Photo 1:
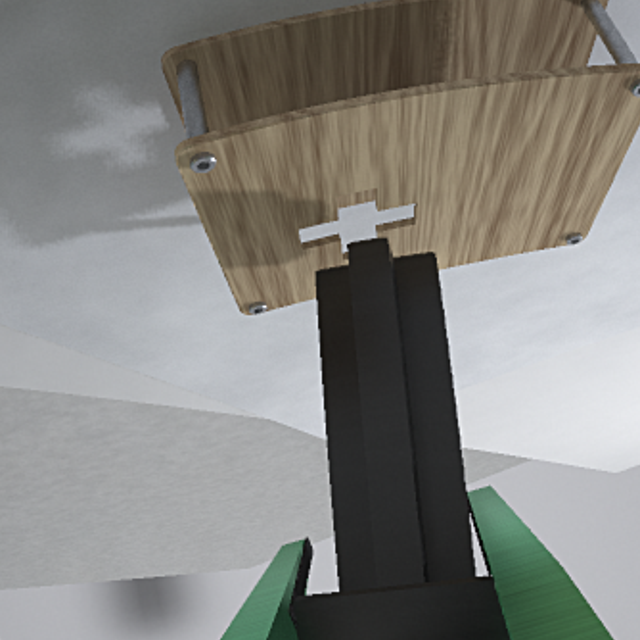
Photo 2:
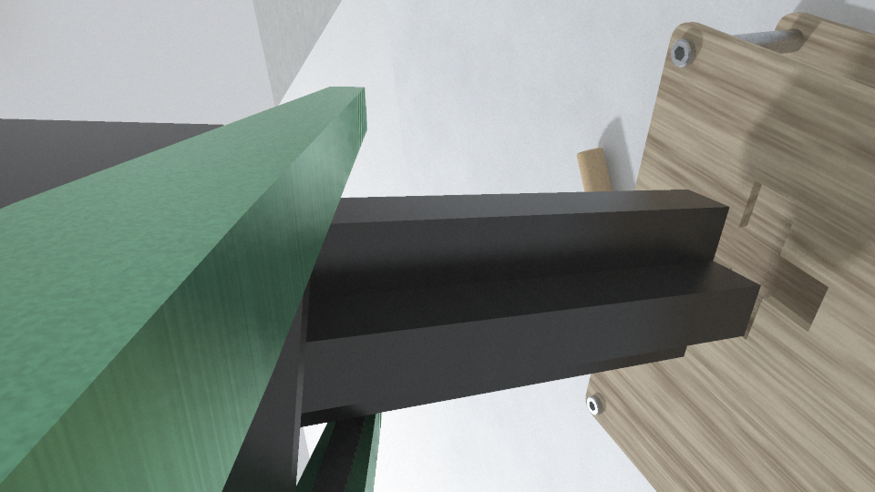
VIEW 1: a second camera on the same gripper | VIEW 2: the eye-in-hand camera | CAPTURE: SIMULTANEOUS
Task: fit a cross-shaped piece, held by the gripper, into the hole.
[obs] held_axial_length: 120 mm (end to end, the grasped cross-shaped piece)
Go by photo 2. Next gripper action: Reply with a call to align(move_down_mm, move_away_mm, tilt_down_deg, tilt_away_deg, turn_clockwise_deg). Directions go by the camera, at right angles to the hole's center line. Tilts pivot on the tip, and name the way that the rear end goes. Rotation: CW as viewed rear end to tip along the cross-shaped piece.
align(1.1, -3.9, 7, 7, 9)
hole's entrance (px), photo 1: (358, 226)
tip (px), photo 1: (377, 266)
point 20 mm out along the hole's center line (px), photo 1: (378, 290)
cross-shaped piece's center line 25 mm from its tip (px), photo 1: (386, 354)
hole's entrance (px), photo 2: (750, 263)
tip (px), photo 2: (690, 273)
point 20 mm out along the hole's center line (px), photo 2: (670, 285)
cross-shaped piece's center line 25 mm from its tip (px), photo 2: (589, 284)
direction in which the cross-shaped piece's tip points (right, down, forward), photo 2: [0.88, -0.06, 0.46]
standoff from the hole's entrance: 11.4 mm
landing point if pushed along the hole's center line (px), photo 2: (733, 261)
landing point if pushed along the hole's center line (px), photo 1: (366, 231)
